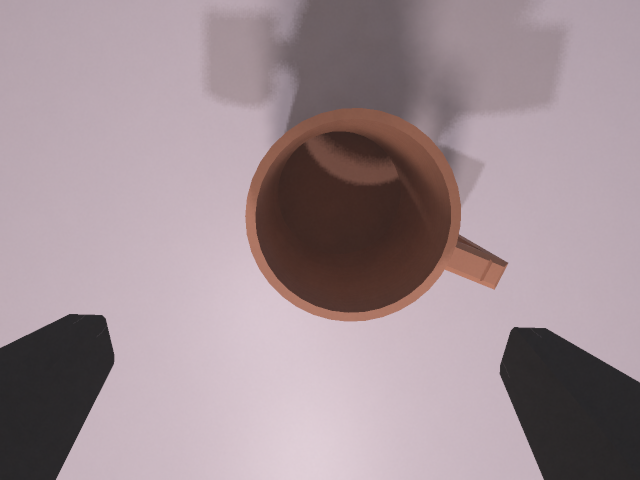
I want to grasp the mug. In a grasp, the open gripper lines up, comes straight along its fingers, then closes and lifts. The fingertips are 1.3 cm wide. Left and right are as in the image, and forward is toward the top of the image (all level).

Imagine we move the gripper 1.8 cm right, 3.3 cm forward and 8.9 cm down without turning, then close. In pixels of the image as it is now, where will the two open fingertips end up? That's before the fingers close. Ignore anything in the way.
(245, 173) and (460, 180)

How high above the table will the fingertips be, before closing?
6.0 cm

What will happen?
It's held firmly, and lifts cleanly.

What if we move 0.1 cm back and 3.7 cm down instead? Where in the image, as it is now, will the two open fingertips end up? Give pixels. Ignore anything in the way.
(166, 290) and (453, 299)

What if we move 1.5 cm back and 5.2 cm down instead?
(184, 312) and (437, 319)

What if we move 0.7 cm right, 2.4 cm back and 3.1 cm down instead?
(187, 366) and (476, 374)
